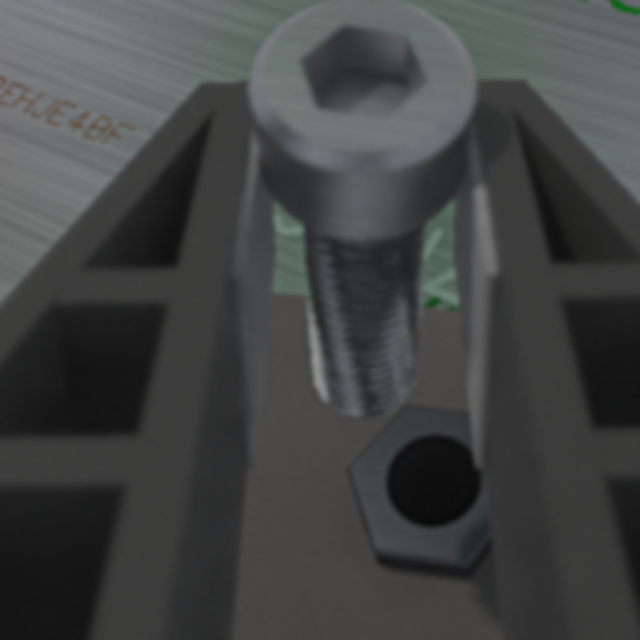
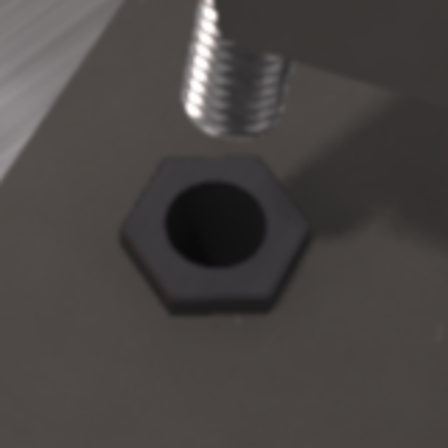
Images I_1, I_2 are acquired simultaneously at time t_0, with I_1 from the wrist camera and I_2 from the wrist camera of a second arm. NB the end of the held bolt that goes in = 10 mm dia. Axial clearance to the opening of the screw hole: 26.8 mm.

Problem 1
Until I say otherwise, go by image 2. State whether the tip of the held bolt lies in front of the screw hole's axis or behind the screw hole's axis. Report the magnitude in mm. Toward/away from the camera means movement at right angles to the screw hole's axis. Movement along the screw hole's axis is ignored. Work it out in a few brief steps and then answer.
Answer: Image 2: bottom at [231, 105], screw hole at [215, 224]
Image 1: bottom at [365, 373], screw hole at [433, 479]
Let g be the gap along the axis, d the offset away from image 2's camera, and s the offset to the right in image 2
s ≈ 1.1 mm
In image 2 it looks 11.3 mm out along the axis: 0.55 g + 0.84 d = 11.3
In image 1 it looks -3.9 mm across the axis (right is positive): 1.0 d + 0.03 s = -3.9
Solving: g = 26.6 mm, d = -3.9 mm
Final answer: 3.9 mm in front

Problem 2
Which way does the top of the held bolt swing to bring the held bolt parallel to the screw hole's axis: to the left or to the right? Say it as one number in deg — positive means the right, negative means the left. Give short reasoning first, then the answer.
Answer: Bottom at [231, 105]
10 mm back along its center line: [247, 32]
If it were straight, that would be at [234, 42]
The difference has a component of 12.1 px to the right
At about 10.66 px/mm, that's 12.1 / 10.66 = 1.1 mm
Its top leans asin(1.1 / 10) = 6° that way, so its bottom points to the left
Final answer: -6

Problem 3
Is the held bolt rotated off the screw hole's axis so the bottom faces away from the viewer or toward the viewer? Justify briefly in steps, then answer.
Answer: Bottom at [231, 105]
10 mm back along its center line: [247, 32]
If it were straight, that would be at [234, 42]
The difference has a component of 10.8 px away from the viewer
At about 8.51 px/mm, that's 10.8 / 8.51 = 1.3 mm
Its top leans asin(1.3 / 10) = 7° that way, so its bottom points toward the viewer
Final answer: Toward
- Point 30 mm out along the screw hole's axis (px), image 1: [397, 334]
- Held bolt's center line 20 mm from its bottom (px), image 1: [364, 265]
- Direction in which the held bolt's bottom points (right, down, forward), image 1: [-0.01, 0.67, 0.74]
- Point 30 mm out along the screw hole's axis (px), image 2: [222, 51]
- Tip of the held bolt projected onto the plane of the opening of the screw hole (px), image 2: [224, 257]
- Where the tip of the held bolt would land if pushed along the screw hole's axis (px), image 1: [402, 498]

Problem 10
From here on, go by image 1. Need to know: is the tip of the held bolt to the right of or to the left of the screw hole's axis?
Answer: Left
